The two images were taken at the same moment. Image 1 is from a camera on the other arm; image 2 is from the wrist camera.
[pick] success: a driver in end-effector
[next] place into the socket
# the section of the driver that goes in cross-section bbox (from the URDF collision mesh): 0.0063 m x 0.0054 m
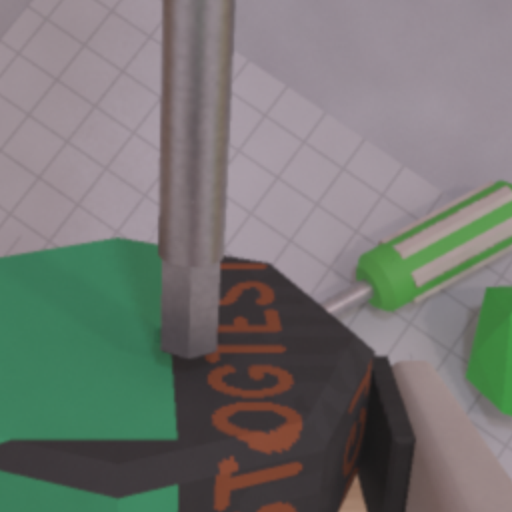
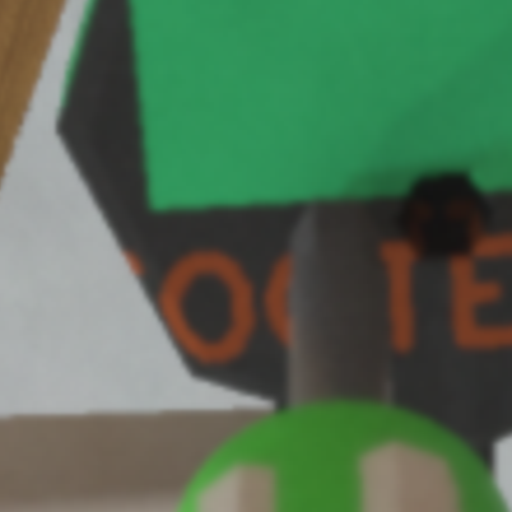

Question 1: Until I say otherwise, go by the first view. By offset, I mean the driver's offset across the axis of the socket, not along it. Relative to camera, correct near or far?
Far

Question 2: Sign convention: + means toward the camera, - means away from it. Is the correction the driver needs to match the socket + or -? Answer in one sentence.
The correction is -.
